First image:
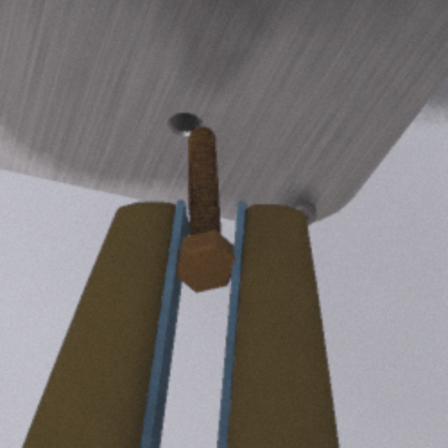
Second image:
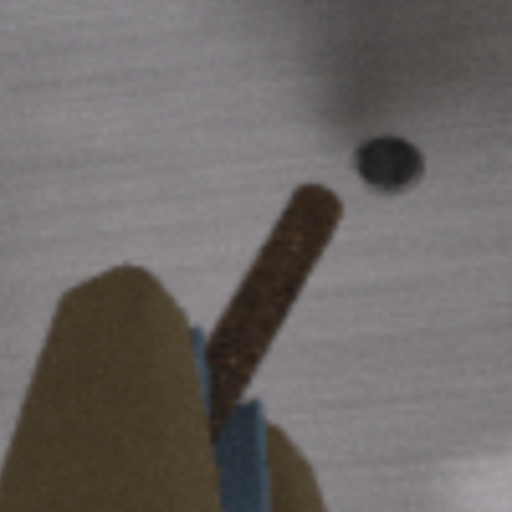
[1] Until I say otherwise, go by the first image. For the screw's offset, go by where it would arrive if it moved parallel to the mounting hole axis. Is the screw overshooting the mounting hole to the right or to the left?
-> right
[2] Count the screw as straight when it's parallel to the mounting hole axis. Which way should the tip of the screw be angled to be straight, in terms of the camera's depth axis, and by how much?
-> Toward the camera, 20°
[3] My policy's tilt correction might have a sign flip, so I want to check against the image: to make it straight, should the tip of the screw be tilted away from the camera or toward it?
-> The tip should be tilted toward the camera.
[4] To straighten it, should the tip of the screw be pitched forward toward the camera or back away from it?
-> The tip should be pitched forward toward the camera.
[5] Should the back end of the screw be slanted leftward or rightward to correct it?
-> It should be slanted leftward.
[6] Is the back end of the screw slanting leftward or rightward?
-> It slants rightward.
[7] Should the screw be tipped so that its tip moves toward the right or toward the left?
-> Its tip should move toward the right.
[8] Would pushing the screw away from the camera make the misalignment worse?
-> No
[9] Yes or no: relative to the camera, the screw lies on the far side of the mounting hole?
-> No
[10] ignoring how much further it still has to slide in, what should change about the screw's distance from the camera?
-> make it farther
